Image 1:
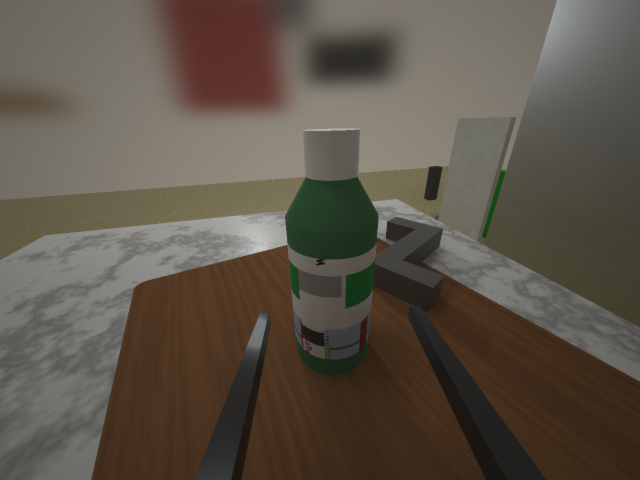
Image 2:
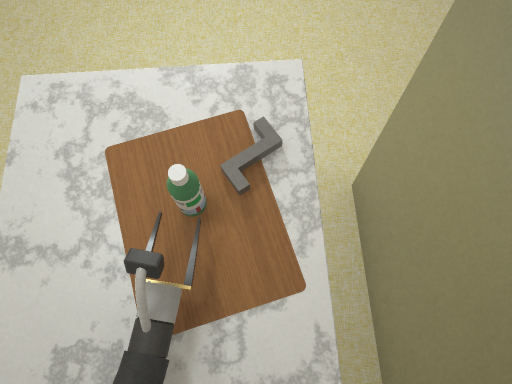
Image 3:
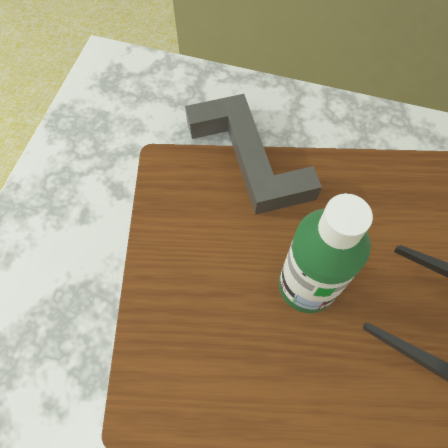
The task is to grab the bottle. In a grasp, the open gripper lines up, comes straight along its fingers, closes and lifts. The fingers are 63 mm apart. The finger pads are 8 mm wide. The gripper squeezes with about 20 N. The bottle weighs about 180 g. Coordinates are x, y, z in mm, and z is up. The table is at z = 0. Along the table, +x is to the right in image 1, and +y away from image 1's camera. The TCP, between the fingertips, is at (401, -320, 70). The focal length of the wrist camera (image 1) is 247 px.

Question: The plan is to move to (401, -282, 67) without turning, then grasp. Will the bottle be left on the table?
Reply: No.

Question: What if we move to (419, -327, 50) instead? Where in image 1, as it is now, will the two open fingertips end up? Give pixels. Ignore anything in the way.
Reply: (311, 358) and (446, 352)

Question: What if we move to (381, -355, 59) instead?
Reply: (197, 413) and (379, 404)

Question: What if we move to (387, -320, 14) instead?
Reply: (255, 394) and (369, 389)

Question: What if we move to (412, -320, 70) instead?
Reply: (296, 316) and (434, 310)

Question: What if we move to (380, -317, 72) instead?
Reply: (225, 309) and (362, 303)

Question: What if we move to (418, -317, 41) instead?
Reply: (310, 353) and (432, 348)

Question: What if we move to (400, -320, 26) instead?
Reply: (277, 379) and (396, 374)

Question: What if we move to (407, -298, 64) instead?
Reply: (289, 294) and (404, 289)
